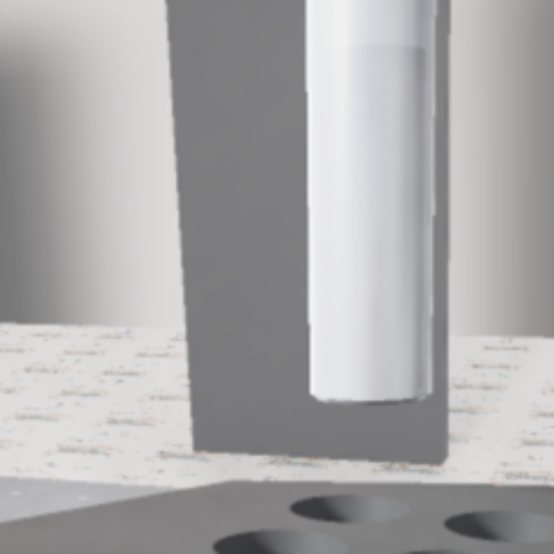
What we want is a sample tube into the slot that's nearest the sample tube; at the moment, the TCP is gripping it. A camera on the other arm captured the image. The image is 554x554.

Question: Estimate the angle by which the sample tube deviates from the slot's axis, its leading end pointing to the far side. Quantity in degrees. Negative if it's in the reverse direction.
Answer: 0
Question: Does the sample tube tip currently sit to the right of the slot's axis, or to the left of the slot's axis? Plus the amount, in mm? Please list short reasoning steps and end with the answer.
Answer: Leading end at (371,396), slot at (349,508)
Gap along the axis ≈ 22.5 mm
Pushed straight in, it lands at (368,507)
Its miss has a component of 19.4 px right
Scale that way ≈ 4.96 px/mm
Offset = 19.4 / 4.96 = 3.9 mm
Answer: 3.9 mm right
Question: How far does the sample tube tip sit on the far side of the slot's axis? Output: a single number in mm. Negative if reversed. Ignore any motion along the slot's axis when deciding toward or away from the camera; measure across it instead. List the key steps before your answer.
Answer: Leading end at (371,396), slot at (349,508)
Gap along the axis ≈ 22.5 mm
Pushed straight in, it lands at (368,507)
Its miss has a component of 1.7 px to the far side
Scale that way ≈ 1.15 px/mm
Offset = 1.7 / 1.15 = 1.5 mm
Answer: 1.5
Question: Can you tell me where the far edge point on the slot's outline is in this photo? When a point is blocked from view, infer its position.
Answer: (350,494)
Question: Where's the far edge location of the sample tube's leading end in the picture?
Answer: (370,389)
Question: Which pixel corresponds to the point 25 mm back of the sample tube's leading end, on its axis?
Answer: (371,268)
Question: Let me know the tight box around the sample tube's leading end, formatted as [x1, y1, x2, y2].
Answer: [317, 389, 424, 404]
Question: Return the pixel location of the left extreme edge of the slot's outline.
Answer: (289,507)
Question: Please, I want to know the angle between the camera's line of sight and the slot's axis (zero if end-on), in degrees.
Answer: 76
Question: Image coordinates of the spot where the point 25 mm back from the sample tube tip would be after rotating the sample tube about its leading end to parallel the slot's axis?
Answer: (373,268)
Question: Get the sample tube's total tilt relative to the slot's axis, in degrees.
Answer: 1
